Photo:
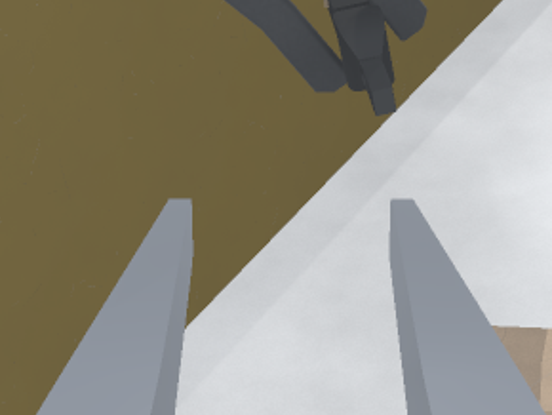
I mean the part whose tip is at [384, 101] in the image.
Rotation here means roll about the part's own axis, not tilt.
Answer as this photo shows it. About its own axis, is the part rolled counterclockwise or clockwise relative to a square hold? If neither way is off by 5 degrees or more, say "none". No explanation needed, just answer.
clockwise
